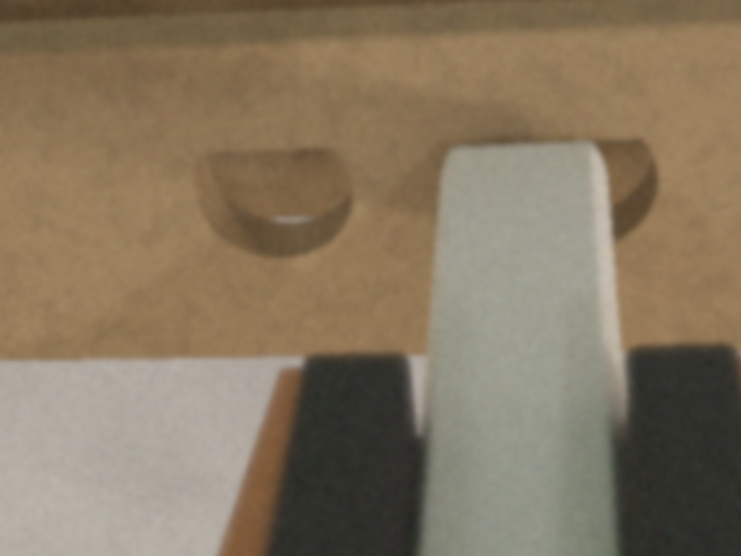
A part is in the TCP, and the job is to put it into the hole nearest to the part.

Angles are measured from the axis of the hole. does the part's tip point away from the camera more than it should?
no
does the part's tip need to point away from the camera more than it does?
yes
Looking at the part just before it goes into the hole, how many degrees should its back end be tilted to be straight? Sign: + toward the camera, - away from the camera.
+2.1°
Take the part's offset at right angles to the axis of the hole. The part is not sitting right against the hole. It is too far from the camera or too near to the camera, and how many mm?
Too near to the camera, by 2.4 mm.
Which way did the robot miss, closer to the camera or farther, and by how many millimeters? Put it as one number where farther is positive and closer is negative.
-2.4 mm
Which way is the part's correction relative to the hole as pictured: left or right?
Right
